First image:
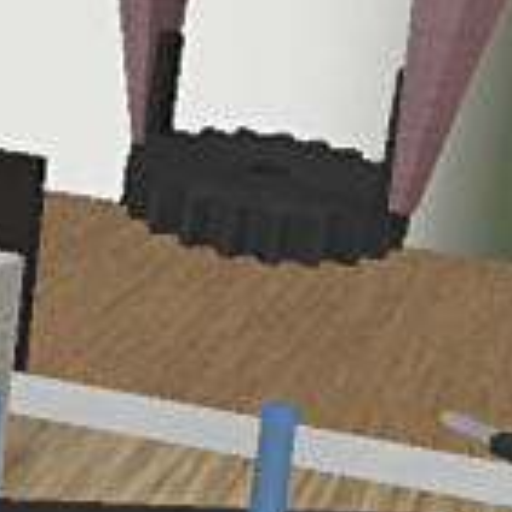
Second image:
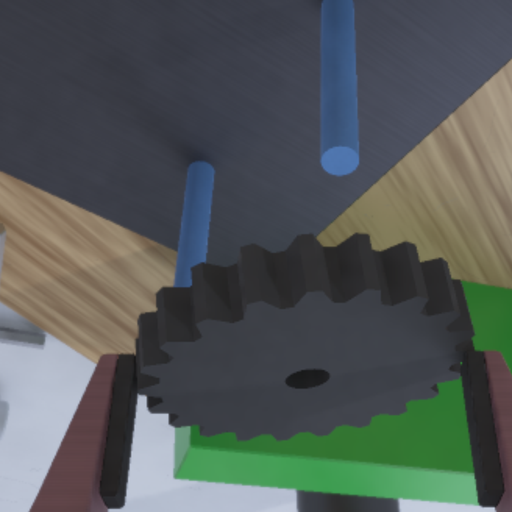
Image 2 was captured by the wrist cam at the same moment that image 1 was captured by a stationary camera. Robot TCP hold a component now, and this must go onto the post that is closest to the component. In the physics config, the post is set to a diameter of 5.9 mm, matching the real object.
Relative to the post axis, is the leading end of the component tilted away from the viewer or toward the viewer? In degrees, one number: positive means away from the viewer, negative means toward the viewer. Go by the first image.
11

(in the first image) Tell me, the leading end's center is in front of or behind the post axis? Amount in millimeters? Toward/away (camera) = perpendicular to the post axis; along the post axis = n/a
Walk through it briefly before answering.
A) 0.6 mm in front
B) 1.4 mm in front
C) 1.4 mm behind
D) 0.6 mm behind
The first image: leading end at (262, 216), post at (281, 403)
The second image: leading end at (300, 329), post at (340, 161)
Let g be the gap along the axis, d the offset away from the first image's camera, and s the offset to the right in the first image
s ≈ -6.6 mm
In the first image it looks 28.9 mm out along the axis: 0.98 g + 0.22 d = 28.9
In the second image it looks 22.2 mm out along the axis: 0.68 g - 0.62 d - 0.4 s = 22.2
Solving: g = 29.3 mm, d = 0.6 mm
=> D

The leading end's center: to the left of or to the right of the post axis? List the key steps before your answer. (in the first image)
Leading end at (262, 216), post at (281, 403)
Gap along the axis ≈ 29.5 mm
Pushed straight on, it lands at (240, 397)
Its miss has a component of 41.3 px to the left
Scale that way ≈ 6.27 px/mm
Offset = 41.3 / 6.27 = 6.6 mm
=> left

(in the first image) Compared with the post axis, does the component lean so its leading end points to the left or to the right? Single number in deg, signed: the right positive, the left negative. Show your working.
Leading end at (262, 216)
10 mm back along its center line: (272, 154)
If it were straight, that would be at (270, 152)
The difference has a component of 2.6 px to the right
At about 6.51 px/mm, that's 2.6 / 6.51 = 0.4 mm
Its tail end leans asin(0.4 / 10) = 2° that way, so its leading end points to the left
=> -2
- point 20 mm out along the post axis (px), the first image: (297, 281)
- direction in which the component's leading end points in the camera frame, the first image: [-0.10, 0.88, 0.47]
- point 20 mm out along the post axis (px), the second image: (341, 260)
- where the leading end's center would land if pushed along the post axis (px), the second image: (302, 177)
